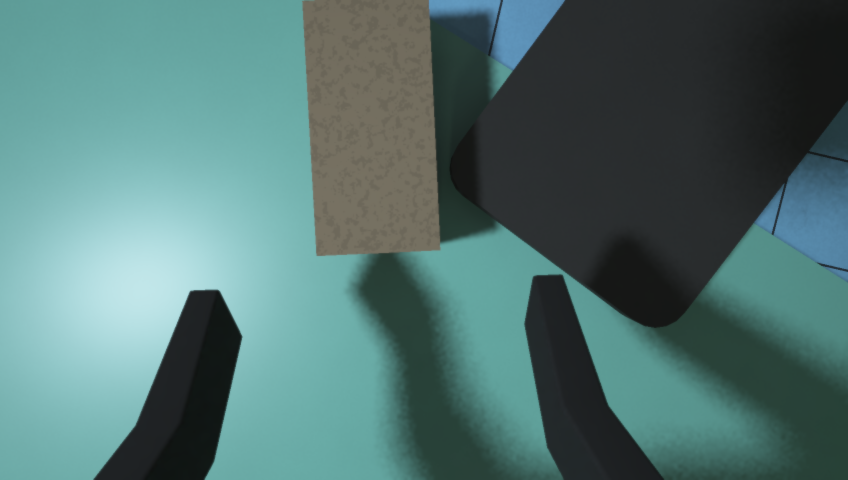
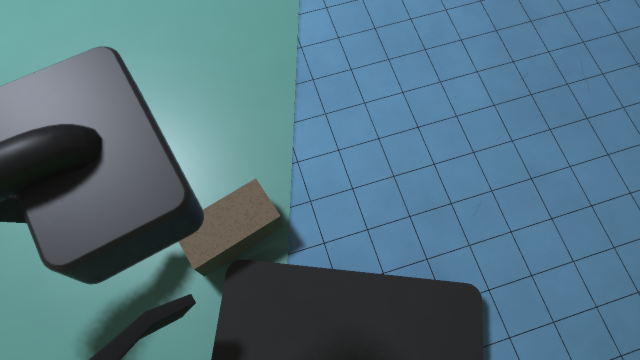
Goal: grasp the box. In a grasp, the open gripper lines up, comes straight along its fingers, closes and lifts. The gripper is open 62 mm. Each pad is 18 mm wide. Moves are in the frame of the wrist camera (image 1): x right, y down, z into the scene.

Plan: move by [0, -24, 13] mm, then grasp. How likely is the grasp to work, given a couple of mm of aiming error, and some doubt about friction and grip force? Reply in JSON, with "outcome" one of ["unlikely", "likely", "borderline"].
{"outcome": "borderline"}

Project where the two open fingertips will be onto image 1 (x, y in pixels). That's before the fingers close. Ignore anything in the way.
[251, 202] and [517, 190]

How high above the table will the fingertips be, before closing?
33 mm

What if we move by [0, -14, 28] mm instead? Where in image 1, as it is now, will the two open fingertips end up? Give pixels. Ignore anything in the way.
[269, 247] and [507, 236]
